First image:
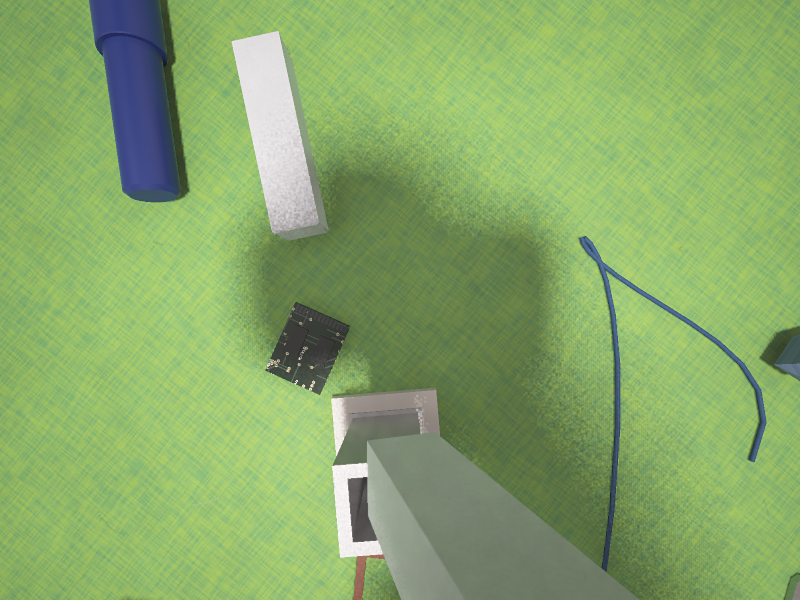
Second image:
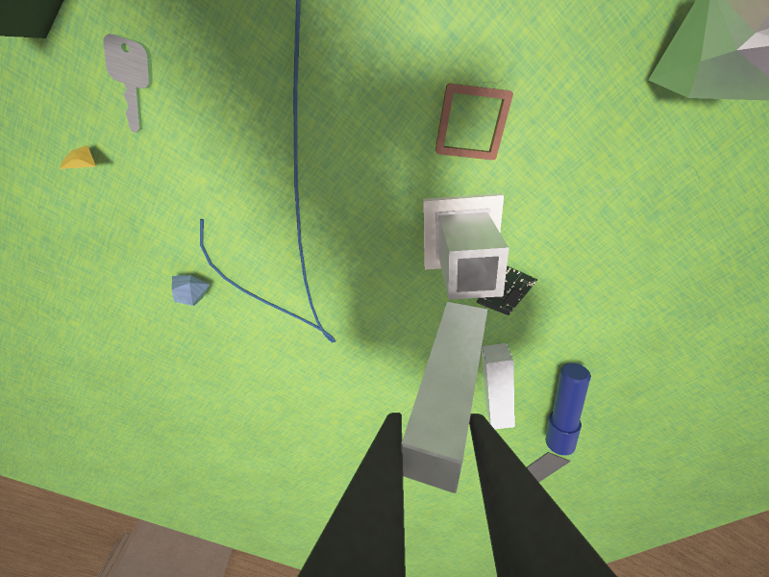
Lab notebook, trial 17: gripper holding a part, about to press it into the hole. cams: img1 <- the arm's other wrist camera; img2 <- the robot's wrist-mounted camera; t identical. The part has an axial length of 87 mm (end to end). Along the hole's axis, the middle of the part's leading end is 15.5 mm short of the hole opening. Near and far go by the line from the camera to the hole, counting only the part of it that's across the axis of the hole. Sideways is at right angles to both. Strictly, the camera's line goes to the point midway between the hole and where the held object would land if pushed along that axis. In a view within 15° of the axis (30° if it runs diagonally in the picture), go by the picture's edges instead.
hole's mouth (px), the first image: x=381, y=508
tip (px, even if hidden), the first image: x=401, y=471
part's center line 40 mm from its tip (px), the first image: x=463, y=557
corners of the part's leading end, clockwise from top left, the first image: x=368, y=441, x=432, y=434, x=433, y=499, x=369, y=510
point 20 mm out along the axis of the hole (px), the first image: x=377, y=547
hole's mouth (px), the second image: x=477, y=274
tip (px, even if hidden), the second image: x=465, y=320
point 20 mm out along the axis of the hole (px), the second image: x=485, y=295
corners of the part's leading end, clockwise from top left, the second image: x=448, y=302, x=486, y=309, x=480, y=337, x=445, y=330
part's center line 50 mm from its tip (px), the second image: x=448, y=389
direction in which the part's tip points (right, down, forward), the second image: [0.32, -0.54, 0.78]
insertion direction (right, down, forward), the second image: [0.02, -0.55, 0.83]
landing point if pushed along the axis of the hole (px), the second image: x=460, y=303
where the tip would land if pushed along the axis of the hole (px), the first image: x=402, y=450
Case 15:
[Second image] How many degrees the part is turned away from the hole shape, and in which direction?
4° clockwise
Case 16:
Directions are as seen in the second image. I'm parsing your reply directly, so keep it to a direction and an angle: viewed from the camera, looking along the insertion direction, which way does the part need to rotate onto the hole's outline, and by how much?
counterclockwise 4°
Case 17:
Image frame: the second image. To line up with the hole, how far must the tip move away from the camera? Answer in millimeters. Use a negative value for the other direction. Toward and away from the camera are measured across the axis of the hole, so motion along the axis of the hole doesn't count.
-16
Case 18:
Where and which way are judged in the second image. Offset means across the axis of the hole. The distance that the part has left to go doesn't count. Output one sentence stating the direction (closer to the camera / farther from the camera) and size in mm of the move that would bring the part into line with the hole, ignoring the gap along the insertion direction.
Move it 16 mm closer to the camera.
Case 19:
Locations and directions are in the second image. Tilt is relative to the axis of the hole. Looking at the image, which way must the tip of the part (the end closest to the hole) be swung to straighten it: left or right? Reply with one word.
left
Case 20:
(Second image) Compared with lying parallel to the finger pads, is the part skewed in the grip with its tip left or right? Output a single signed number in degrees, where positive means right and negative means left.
+18
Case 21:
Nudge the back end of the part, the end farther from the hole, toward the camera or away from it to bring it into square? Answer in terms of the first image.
Away from it
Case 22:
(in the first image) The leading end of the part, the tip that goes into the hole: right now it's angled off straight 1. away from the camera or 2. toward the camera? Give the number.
1
